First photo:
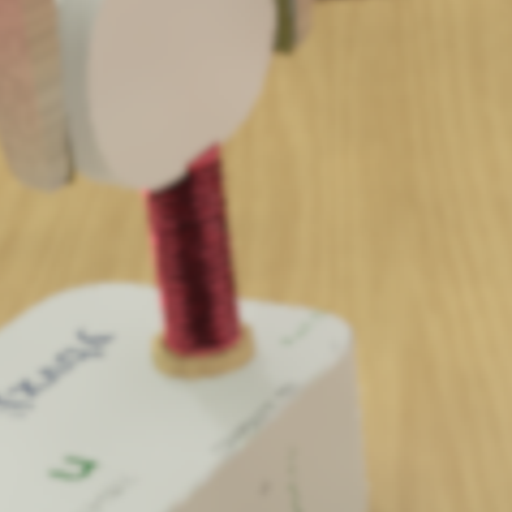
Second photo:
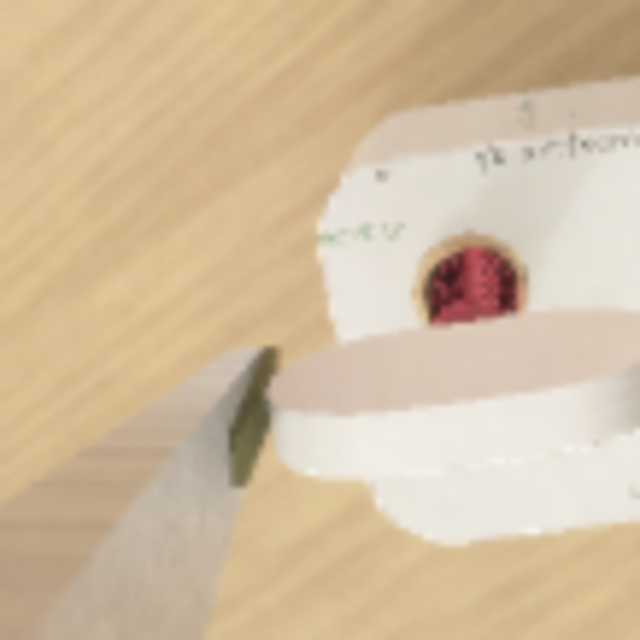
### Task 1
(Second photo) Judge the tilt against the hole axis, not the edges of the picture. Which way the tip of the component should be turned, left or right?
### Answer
It should be turned to the right.

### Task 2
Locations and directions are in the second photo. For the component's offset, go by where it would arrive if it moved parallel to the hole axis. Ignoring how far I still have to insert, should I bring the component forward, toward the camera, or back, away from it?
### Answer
I should bring it back.

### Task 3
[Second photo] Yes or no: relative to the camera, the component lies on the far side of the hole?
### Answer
No

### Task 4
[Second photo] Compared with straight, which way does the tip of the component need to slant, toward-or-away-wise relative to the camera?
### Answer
Toward the camera

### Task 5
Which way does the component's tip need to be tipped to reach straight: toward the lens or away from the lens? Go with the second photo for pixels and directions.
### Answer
Toward the lens, by 5°.
